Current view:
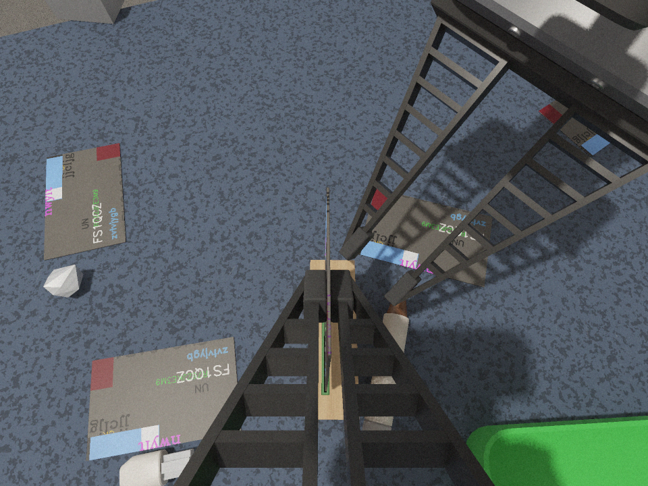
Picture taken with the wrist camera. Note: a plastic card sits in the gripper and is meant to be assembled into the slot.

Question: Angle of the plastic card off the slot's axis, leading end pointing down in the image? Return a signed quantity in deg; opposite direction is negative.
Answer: 4
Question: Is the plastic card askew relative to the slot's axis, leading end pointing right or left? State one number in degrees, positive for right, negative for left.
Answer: 0
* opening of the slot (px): [325, 335]
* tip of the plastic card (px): [325, 333]
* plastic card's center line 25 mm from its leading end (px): [326, 319]
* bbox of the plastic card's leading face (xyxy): [324, 284, 327, 388]
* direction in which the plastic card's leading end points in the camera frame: [0.00, 0.46, 0.89]
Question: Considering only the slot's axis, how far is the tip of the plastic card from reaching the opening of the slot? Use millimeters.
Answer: Hard to tell when looking along the axis: about 0 to 11 mm. A side view would help.
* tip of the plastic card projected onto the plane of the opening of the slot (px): [325, 335]
